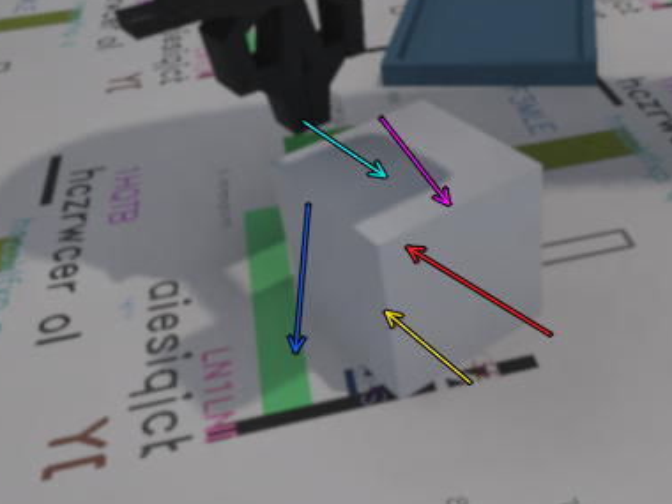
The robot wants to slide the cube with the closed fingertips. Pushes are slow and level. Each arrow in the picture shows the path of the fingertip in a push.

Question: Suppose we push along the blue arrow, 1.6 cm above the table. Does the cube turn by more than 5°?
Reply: Yes
